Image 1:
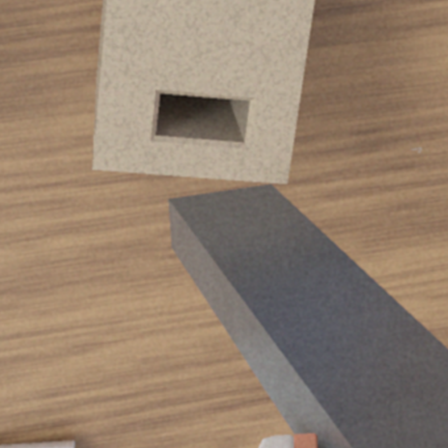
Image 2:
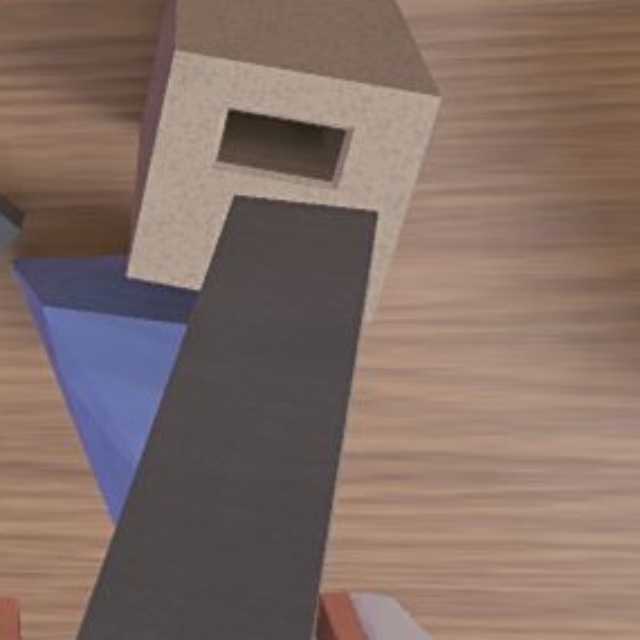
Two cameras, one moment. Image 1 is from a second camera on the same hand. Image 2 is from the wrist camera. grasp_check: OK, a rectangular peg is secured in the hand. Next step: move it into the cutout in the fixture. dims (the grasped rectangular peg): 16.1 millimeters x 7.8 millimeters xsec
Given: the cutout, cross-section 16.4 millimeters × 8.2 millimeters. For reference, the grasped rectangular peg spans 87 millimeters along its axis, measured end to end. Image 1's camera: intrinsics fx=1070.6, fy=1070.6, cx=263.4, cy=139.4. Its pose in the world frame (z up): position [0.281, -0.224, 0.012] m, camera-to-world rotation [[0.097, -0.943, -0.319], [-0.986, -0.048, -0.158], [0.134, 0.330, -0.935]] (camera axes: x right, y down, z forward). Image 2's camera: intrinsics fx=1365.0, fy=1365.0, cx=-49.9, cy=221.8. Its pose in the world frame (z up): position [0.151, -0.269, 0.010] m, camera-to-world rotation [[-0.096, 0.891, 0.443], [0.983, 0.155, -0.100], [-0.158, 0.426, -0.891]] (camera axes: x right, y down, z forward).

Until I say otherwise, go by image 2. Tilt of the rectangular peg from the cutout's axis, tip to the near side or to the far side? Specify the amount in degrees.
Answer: 1 degree to the near side
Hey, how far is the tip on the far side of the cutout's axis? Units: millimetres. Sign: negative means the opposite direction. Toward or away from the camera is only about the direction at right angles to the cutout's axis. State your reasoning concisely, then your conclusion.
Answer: Image 2: tip at (302,232), cutout at (280,147)
Image 1: tip at (221,215), cutout at (203,119)
Let g be the gap along the axis, d the offset away from image 2's camera, and s the offset to the right in image 2
s ≈ 1.0 mm
In image 2 it looks 10.0 mm out along the axis: 0.38 g + 0.92 d - 0.01 s = 10.0
In image 1 it looks 14.8 mm out along the axis: 0.32 g - 0.95 d + 0.02 s = 14.8
Solving: g = 35.3 mm, d = -3.7 mm
=> -3.7
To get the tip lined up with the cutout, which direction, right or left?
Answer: Left
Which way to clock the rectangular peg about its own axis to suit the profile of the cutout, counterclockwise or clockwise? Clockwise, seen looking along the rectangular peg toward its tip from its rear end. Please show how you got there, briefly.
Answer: Across its tip, its midline runs from (232,224) to (375,241)
Matched to the cutout, that would run from (233,214) to (373,251)
So it's rolled about 9° counterclockwise
=> Clockwise
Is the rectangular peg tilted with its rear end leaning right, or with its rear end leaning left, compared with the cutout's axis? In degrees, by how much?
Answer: 11 degrees left
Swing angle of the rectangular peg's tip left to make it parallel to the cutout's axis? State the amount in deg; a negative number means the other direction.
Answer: +11
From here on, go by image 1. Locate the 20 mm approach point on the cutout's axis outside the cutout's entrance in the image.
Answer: (213,157)
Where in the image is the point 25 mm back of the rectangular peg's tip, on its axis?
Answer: (273,276)
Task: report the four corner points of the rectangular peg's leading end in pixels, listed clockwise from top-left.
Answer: (168,198), (271,183), (273,231), (171,247)
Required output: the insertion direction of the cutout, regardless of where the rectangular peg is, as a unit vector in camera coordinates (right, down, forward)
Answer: [-0.13, -0.33, 0.93]
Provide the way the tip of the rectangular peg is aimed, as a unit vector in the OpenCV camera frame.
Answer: [-0.31, -0.25, 0.92]
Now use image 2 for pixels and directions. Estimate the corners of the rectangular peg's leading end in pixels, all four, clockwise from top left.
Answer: (234,194), (379,210), (371,270), (230,253)
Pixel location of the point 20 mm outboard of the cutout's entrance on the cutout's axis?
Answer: (289,207)
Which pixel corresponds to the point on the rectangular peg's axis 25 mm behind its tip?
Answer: (273,350)
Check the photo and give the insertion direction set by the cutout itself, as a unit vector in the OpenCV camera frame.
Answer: [0.16, -0.43, 0.89]
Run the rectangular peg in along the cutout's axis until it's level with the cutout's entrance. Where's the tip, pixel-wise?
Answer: (284,122)
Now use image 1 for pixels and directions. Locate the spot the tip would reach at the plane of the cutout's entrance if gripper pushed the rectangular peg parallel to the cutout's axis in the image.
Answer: (203,139)
